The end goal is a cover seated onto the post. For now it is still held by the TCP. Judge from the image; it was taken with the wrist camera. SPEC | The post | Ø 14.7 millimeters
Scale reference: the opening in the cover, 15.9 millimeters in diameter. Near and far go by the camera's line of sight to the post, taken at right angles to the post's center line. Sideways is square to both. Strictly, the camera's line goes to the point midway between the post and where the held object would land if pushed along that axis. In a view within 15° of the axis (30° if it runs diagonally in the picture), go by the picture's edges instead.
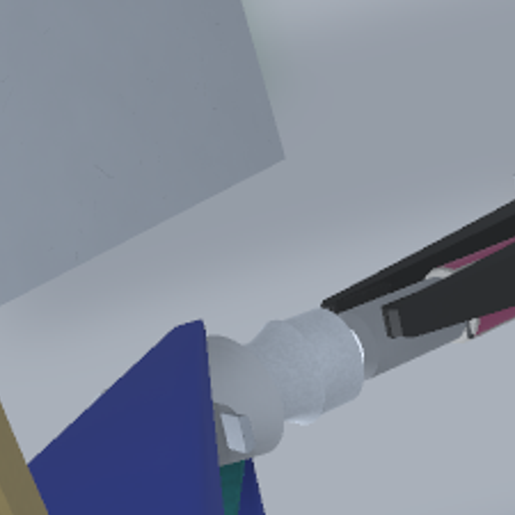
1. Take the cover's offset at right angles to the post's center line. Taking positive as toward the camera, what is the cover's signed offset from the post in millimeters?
+4 mm
